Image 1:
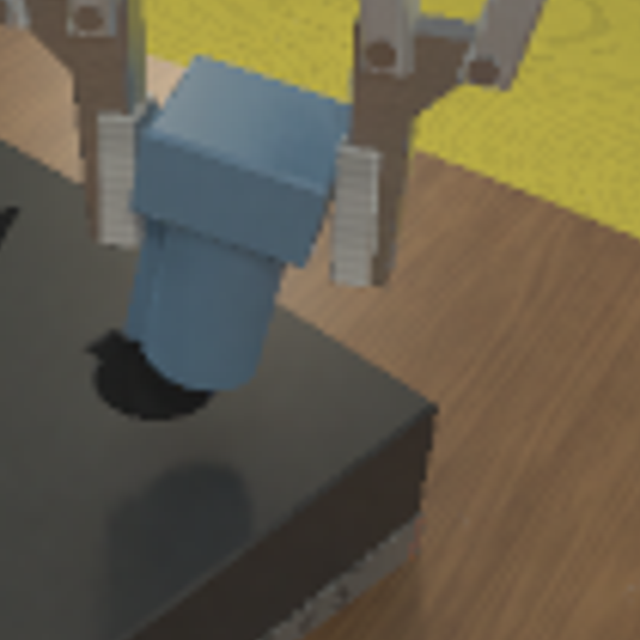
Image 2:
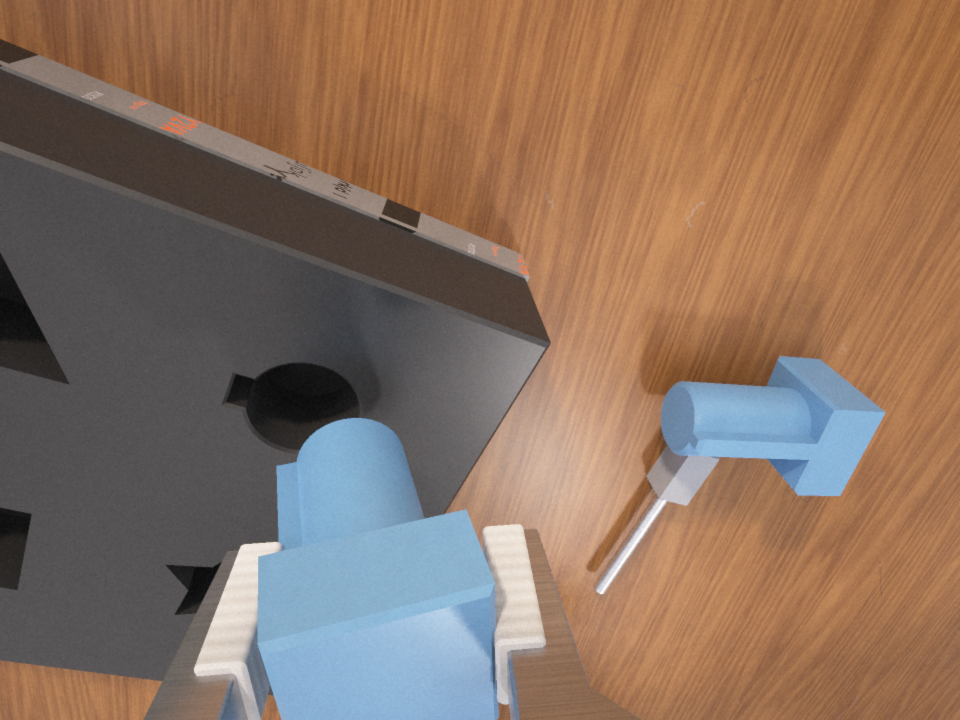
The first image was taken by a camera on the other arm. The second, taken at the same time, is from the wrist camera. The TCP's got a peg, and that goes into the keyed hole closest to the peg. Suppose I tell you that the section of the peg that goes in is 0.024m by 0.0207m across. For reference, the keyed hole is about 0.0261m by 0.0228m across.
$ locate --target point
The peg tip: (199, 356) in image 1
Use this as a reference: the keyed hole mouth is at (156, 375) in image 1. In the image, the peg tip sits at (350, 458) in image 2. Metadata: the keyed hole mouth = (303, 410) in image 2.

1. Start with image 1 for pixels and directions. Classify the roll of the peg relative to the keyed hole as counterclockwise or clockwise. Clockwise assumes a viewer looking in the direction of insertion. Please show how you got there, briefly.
Across its leading end, its midline runs from (142, 336) to (256, 377)
Matched to the keyed hole, that would run from (156, 323) to (243, 391)
So it's rolled about 27° counterclockwise
Answer: counterclockwise

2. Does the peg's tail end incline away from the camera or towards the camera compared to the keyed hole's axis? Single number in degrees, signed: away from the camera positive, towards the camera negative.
+1

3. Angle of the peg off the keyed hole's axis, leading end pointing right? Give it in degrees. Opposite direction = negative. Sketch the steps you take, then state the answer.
Leading end at (199, 356)
50 mm back along its center line: (257, 120)
If it were straight, that would be at (202, 119)
The difference has a component of 55.2 px right
At about 6.4 px/mm, that's 55.2 / 6.4 = 8.6 mm
Its tail end leans asin(8.6 / 50) = 10° that way, so its leading end points left
Answer: -10

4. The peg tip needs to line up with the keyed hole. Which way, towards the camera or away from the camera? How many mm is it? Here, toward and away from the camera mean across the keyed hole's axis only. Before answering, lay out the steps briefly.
Image 1: leading end at (199, 356), keyed hole at (156, 375)
Image 2: leading end at (350, 458), keyed hole at (303, 410)
Let g be the gap along the axis, d the offset away from image 1's camera, and s the offset to the right in image 1
s ≈ 7.8 mm
In image 1 it looks 3.5 mm out along the axis: 0.74 g + 0.67 d - 0.01 s = 3.5
In image 2 it looks 8.1 mm out along the axis: 0.62 g - 0.65 d - 0.43 s = 8.1
Solving: g = 11.2 mm, d = -7.0 mm
Answer: away, 7.0 mm
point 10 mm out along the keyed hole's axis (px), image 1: (156, 335)
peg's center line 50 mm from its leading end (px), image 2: (393, 685)
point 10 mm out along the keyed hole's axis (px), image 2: (298, 443)
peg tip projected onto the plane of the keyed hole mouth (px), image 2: (352, 423)
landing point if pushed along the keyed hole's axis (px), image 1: (198, 402)
